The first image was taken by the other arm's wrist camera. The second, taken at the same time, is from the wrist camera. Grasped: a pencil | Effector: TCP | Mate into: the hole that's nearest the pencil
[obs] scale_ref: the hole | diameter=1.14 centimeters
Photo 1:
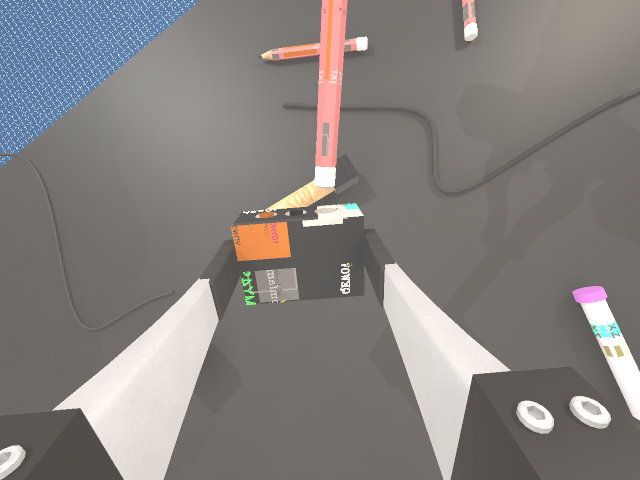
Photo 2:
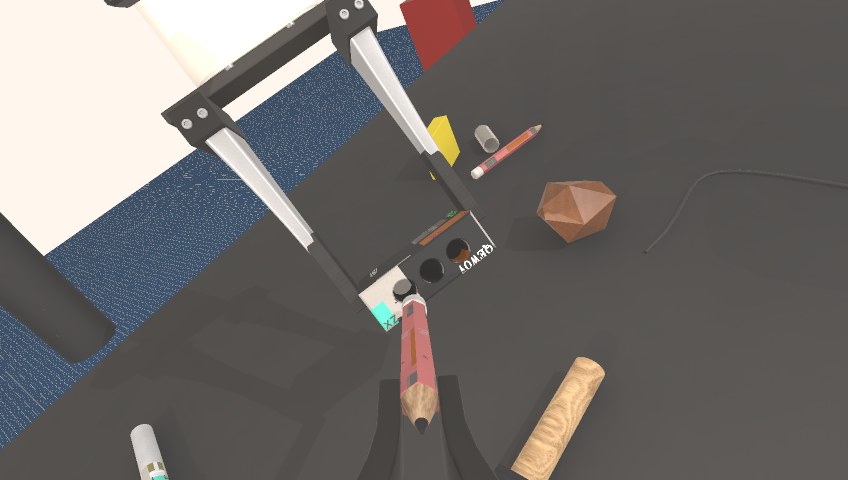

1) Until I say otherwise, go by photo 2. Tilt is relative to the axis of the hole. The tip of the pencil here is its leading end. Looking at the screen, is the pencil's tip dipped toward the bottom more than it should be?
No
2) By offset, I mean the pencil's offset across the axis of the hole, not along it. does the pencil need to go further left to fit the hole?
yes
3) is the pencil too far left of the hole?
no
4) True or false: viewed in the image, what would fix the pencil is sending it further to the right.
False
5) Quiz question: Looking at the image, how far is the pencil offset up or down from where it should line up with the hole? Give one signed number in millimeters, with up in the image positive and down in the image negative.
-4.7 mm
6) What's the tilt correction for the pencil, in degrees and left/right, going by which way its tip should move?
5° left
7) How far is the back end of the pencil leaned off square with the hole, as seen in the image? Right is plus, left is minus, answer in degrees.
-5°
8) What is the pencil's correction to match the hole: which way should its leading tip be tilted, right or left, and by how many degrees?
Left, 5 degrees
